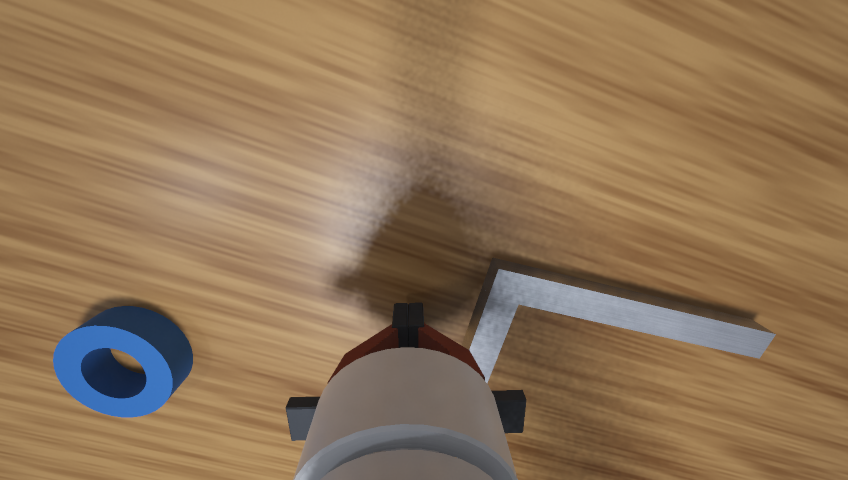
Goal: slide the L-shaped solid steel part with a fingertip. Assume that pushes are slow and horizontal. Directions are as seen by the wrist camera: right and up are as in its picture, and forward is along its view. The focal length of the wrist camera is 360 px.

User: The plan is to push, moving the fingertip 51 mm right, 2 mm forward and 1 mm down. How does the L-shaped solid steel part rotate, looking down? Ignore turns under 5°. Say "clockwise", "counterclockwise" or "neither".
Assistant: neither

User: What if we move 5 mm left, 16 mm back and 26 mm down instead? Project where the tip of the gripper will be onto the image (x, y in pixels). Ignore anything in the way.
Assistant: (398, 385)

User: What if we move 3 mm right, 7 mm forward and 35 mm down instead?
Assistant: (414, 384)
